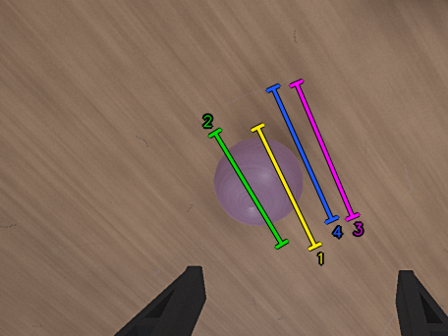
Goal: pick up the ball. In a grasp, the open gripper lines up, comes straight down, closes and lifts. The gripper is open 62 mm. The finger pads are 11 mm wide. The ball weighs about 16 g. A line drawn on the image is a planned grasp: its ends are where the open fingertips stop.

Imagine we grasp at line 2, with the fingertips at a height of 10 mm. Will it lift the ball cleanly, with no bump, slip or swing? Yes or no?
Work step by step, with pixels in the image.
Open fingertips: [215, 132] and [281, 244]
Way in: clear.
The fingers overlap it by 27 mm from their tips.
Width at the pads: 35 mm
Once gripped, the pads press on it about 10° from head-on.
Weight: about 16 g
Center of mass: [259, 181], 10 mm horizontally from the middle of where it's gripped
The pads can hold that.
Answer: Yes
